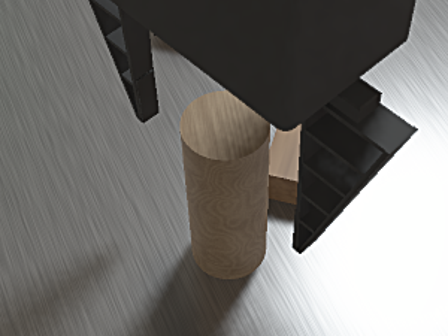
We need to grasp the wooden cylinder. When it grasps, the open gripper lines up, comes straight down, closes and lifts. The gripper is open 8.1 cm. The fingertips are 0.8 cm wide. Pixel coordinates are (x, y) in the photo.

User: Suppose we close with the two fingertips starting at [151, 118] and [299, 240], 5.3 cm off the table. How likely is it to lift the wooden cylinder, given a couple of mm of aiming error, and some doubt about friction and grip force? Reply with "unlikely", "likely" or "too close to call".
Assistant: likely
